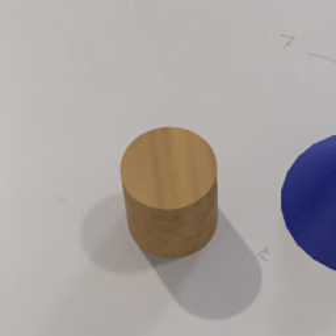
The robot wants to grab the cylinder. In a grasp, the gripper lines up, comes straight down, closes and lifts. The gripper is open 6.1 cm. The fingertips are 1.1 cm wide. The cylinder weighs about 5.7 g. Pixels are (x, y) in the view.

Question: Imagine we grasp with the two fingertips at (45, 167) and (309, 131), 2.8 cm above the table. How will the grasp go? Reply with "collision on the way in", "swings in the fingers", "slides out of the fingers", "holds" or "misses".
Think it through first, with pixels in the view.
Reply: Way in: clear.
Between the pads: nothing. They close 0.4 cm short of it.
Answer: misses
